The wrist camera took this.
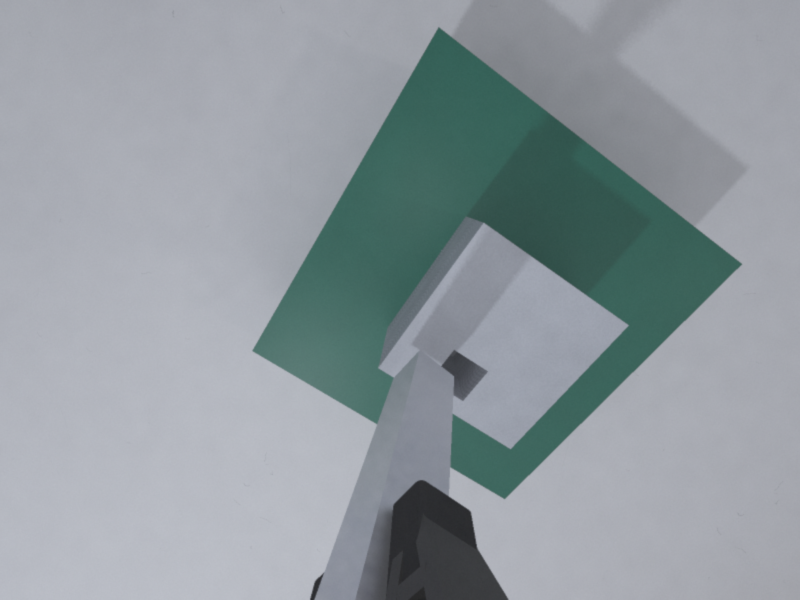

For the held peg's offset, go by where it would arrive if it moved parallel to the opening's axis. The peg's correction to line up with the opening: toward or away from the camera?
Away
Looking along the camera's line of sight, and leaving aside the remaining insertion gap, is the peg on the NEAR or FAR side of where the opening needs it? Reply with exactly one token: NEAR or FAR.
NEAR
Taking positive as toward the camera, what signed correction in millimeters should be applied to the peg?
-9 mm
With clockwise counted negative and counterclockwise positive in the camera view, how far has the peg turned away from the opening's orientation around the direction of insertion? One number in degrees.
-4.1°
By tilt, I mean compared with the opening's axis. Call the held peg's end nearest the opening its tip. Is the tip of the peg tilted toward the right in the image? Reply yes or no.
yes
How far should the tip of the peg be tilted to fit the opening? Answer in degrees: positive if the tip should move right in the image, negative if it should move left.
-7.6°
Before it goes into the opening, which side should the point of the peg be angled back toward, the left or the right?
It should be angled back toward the left.
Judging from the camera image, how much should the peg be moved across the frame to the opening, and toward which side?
14 mm toward the right
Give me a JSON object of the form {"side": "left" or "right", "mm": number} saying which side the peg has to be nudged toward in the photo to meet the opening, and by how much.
{"side": "right", "mm": 14}
